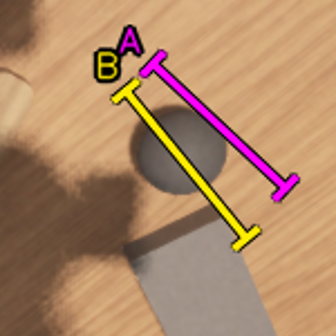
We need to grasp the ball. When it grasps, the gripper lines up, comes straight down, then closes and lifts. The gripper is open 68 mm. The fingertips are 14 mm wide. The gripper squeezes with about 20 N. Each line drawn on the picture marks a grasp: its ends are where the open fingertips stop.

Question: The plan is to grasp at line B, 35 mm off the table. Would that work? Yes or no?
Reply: No
